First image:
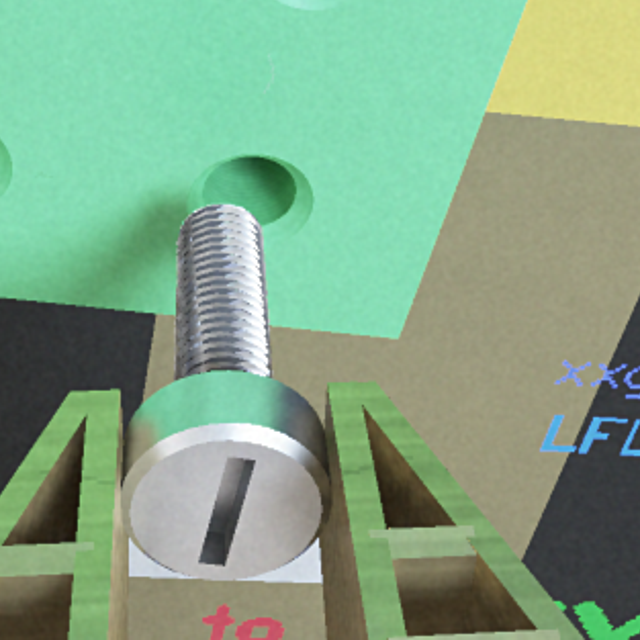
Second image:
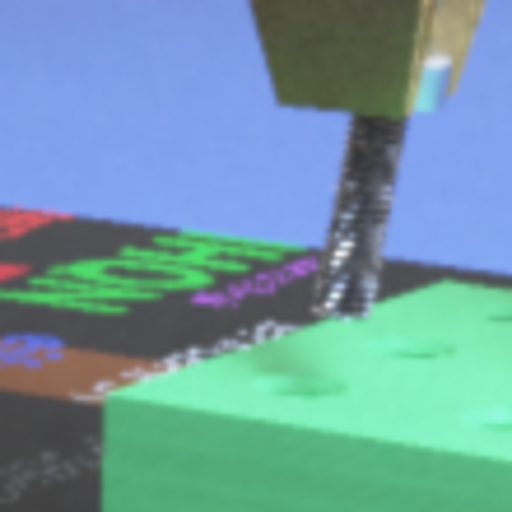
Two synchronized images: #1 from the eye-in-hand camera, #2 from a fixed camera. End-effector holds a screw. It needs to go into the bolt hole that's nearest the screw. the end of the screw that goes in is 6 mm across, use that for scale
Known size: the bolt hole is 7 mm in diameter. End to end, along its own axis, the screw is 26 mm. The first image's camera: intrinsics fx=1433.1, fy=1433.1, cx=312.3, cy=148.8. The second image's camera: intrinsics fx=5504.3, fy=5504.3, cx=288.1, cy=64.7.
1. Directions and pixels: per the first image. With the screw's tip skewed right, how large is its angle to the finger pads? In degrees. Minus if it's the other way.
1
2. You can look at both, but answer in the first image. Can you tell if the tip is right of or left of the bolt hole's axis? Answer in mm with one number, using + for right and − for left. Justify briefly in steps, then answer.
Tip at (220, 236), bolt hole at (250, 203)
Gap along the axis ≈ 6.8 mm
Pushed straight in, it lands at (217, 173)
Its miss has a component of 31.0 px left
Scale that way ≈ 13.66 px/mm
Offset = 31.0 / 13.66 = 2.3 mm
=> -2.3
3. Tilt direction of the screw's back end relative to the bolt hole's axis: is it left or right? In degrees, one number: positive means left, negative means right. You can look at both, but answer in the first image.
1
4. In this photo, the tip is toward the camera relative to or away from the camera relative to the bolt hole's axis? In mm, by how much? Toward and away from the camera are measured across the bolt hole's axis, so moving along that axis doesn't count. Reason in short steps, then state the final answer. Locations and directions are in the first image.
The first image: tip at (220, 236), bolt hole at (250, 203)
The second image: tip at (340, 314), bolt hole at (299, 385)
Let g be the gap along the axis, d the offset away from the first image's camera, and s the offset to the right in the first image
s ≈ -2.3 mm
In the first image it looks 2.1 mm out along the axis: 0.66 g + 0.75 d + 0.01 s = 2.1
In the second image it looks 6.9 mm out along the axis: 0.98 g + 0.05 d - 0.21 s = 6.9
Solving: g = 6.7 mm, d = -3.1 mm
=> Toward, 3.1 mm
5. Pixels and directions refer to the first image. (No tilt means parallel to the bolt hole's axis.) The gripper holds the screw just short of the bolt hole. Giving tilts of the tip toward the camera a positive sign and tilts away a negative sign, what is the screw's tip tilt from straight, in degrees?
-9°
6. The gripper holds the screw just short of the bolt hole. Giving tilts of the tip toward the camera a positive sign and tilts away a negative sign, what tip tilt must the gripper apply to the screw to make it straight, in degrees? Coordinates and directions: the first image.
+9°
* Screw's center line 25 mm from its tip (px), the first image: (226, 495)
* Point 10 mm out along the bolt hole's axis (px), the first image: (257, 299)
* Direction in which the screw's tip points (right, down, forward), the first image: [-0.07, -0.51, 0.86]
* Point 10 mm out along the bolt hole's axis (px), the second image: (304, 281)
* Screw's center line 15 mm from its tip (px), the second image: (371, 160)
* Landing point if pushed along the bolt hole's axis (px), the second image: (337, 384)
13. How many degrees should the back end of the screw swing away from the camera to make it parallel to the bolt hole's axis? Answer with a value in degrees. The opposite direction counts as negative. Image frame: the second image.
1
